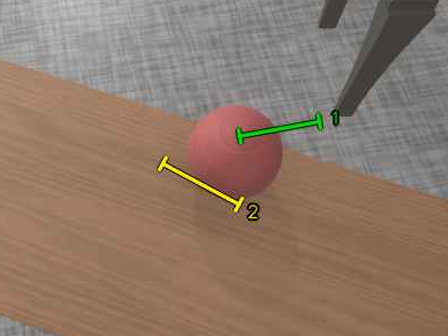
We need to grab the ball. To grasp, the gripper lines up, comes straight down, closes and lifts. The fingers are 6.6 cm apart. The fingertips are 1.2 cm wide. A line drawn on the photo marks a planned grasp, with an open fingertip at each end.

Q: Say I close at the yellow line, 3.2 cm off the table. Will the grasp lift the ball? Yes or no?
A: No
